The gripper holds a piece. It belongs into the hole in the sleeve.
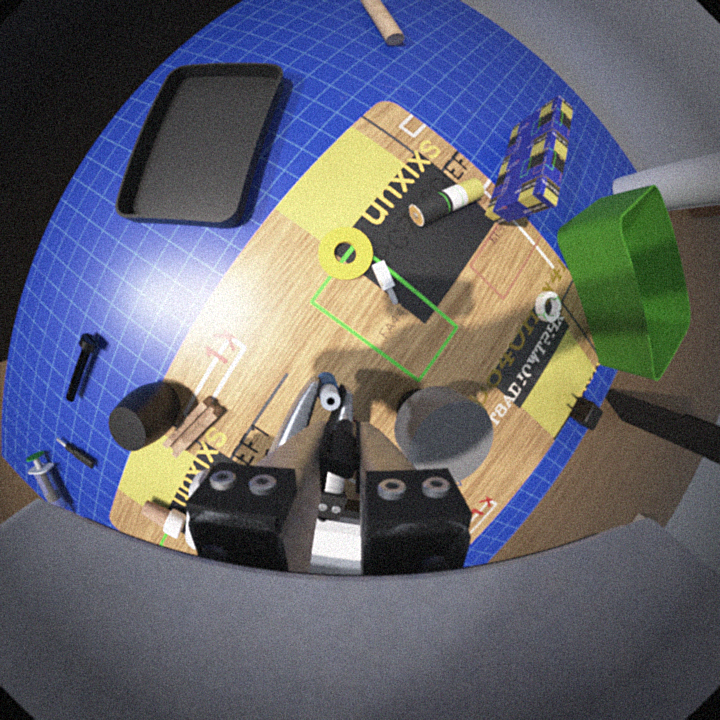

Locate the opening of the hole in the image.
(330, 401)

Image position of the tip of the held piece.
(345, 415)

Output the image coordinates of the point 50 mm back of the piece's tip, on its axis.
(340, 466)

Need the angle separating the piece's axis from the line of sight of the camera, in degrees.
20°

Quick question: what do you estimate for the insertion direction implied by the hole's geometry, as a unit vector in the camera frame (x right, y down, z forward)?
[-0.17, -0.17, 0.97]

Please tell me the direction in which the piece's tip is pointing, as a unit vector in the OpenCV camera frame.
[-0.01, -0.15, 0.99]

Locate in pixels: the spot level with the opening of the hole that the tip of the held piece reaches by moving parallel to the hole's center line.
(342, 407)

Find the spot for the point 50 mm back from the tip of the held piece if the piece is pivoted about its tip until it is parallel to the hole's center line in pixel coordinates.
(364, 468)

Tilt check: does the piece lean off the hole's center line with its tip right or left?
Right

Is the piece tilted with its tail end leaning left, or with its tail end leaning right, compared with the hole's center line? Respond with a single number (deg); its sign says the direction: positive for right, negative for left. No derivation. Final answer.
-9

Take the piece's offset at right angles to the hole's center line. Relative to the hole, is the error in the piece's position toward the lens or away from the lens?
Away from the lens

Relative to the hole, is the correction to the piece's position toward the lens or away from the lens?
Toward the lens

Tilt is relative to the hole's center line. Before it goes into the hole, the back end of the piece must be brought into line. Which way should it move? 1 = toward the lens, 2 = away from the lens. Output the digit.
2

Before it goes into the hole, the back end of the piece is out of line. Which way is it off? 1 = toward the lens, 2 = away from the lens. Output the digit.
1
